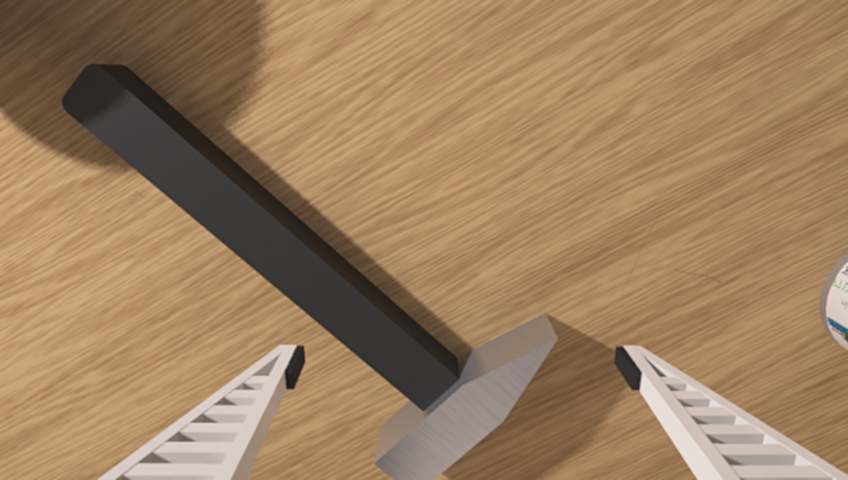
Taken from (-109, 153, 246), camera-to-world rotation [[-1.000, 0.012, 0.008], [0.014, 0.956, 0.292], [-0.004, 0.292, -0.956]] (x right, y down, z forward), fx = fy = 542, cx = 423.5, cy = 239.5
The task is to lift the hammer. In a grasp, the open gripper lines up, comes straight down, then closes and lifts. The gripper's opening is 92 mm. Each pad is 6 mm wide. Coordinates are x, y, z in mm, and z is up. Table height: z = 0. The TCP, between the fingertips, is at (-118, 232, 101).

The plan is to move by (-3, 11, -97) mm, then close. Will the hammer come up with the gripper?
No

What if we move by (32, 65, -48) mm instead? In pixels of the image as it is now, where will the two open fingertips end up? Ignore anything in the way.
(265, 436) and (485, 436)
